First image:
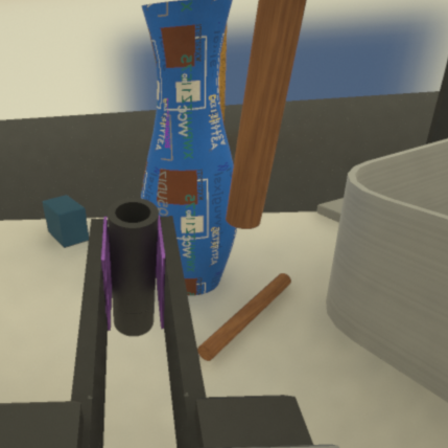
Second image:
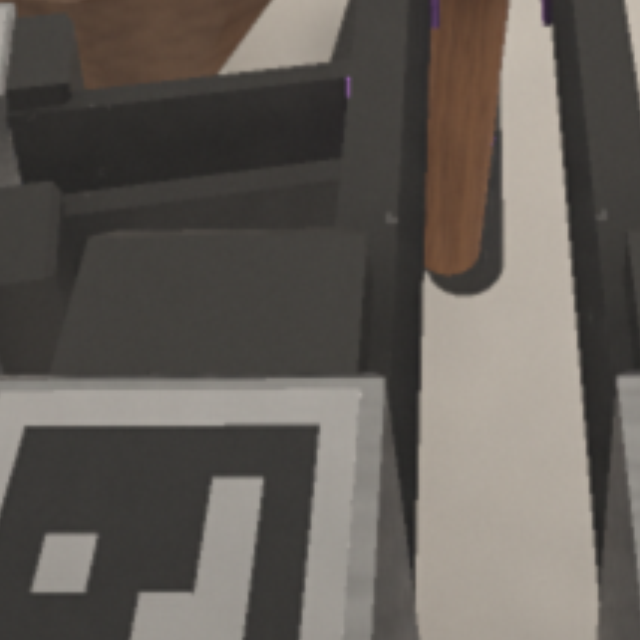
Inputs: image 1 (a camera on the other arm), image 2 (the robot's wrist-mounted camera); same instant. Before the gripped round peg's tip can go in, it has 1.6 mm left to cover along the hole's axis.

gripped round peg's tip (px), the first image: [242, 220]
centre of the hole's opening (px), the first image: [132, 212]
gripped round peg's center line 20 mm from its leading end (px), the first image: [259, 128]
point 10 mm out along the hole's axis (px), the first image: [132, 174]
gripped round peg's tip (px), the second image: [447, 245]
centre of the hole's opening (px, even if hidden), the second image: [455, 86]
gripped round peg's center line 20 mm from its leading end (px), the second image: [458, 129]
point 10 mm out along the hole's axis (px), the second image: [452, 33]
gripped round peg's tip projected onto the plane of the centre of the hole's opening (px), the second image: [447, 254]
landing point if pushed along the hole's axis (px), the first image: [241, 226]
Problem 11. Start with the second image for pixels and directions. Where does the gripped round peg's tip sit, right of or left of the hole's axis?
left
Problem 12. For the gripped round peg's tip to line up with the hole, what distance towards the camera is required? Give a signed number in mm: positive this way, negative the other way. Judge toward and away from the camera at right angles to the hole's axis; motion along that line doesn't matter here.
-24.3
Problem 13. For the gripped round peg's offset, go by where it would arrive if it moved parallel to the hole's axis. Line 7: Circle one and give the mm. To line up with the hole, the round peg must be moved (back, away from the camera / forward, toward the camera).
Back, away from the camera, 24.3 mm
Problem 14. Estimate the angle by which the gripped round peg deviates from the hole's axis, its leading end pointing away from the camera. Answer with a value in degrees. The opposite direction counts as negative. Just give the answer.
-1
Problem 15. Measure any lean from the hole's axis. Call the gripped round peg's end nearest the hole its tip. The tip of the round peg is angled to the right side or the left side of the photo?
It is angled to the left side.
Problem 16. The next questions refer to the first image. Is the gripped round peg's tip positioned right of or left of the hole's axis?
right
